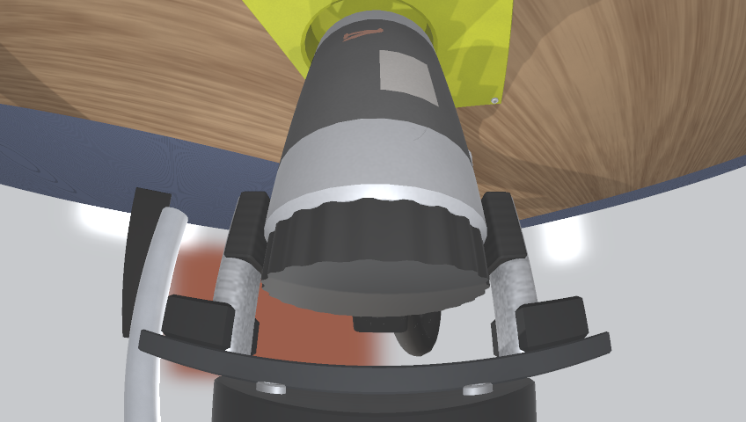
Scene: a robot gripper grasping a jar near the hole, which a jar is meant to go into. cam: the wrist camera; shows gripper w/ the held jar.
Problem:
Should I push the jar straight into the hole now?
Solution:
Not yet. Tilt the jar's back end 15° away from the viewer, pivoting on its leading end. Shift the jar 3.1 mm to the left and 2.2 mm toward the viewer. Then guide it straight in.
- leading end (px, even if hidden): [375, 63]
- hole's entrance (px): [369, 51]
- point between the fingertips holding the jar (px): [375, 208]
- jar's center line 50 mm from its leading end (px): [375, 126]
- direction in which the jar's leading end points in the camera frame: [0.01, -0.86, 0.52]
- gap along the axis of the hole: 7.7 mm
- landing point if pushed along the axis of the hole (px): [375, 54]
